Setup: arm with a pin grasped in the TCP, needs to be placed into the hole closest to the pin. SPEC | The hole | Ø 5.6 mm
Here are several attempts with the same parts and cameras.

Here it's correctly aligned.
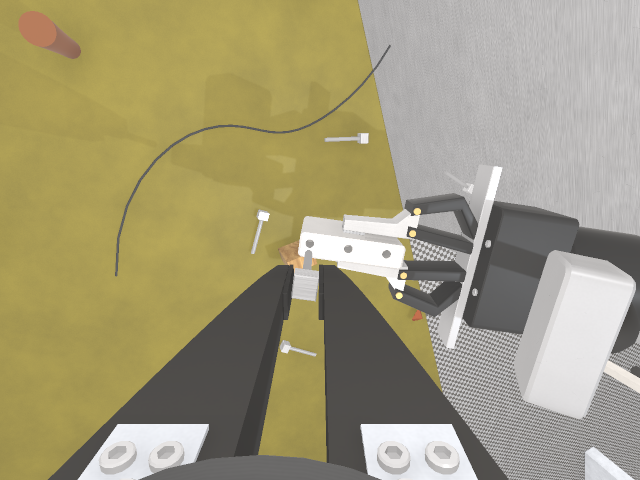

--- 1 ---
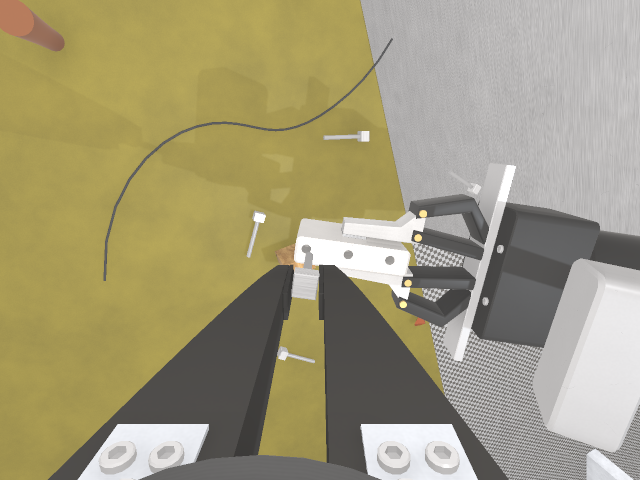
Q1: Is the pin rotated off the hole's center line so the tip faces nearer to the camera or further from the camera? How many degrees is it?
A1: 2.0° further
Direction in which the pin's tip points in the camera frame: [0.01, -0.22, 0.97]
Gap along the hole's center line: 3.1 mm

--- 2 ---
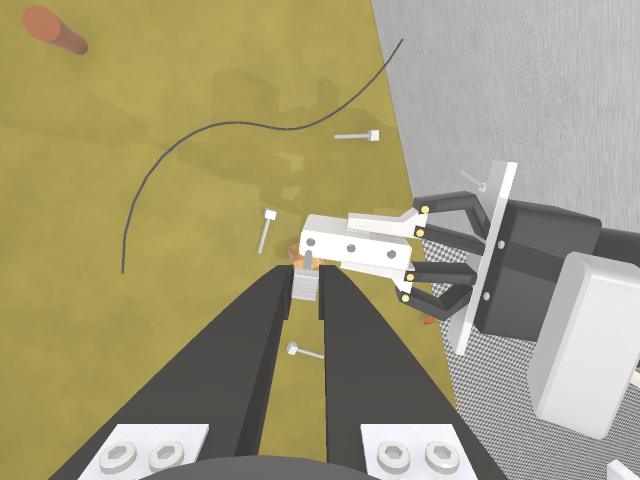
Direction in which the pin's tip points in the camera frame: [0.00, -0.26, 0.97]
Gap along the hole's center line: 12.2 mm

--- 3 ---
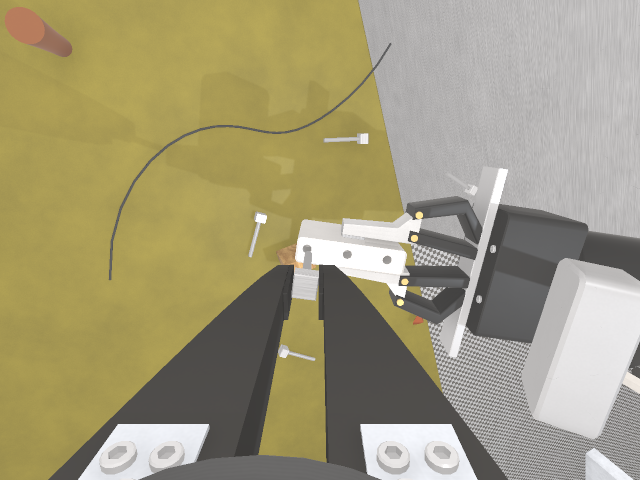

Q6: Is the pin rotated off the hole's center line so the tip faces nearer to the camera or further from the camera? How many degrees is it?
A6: 1.0° further
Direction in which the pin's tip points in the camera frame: [0.00, -0.24, 0.97]
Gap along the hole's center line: 11.9 mm

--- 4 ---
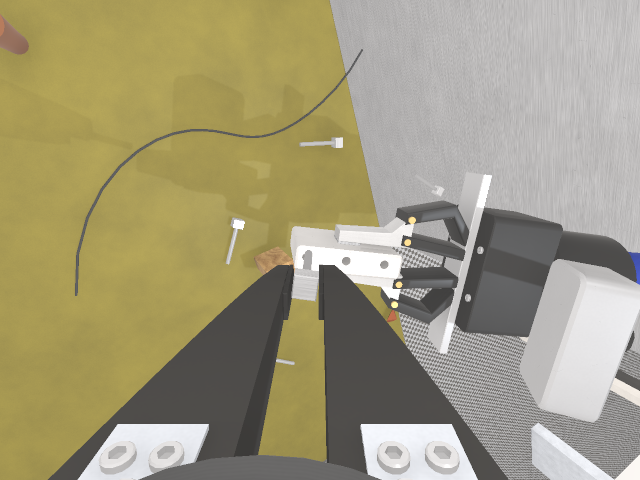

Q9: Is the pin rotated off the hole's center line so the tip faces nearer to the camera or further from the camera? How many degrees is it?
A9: 2.2° further
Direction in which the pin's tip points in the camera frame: [0.00, -0.26, 0.97]
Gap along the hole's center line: 10.6 mm

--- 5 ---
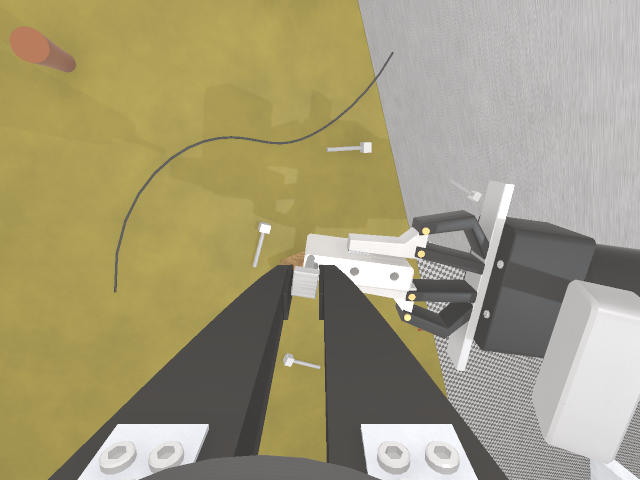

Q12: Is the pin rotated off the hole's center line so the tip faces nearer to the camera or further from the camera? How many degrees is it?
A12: 4.7° further
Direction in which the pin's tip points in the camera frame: [0.03, -0.18, 0.98]
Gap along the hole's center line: 9.2 mm

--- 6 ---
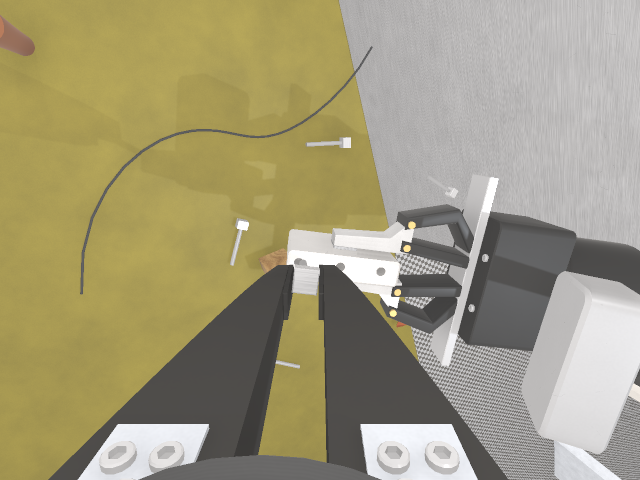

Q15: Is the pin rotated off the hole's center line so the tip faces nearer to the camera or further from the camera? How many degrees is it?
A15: 9.9° further
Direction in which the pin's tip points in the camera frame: [-0.07, -0.09, 0.99]
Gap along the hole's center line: 2.4 mm

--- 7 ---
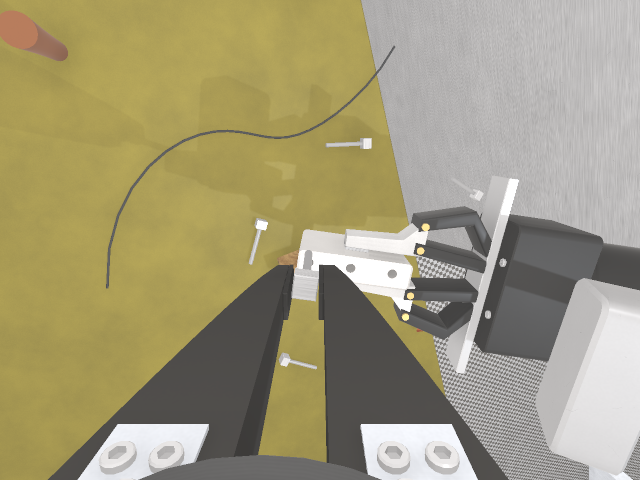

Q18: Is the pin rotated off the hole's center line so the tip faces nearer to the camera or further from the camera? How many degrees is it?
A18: 0.0°
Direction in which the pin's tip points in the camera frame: [0.00, -0.26, 0.97]
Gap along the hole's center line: 1.2 mm
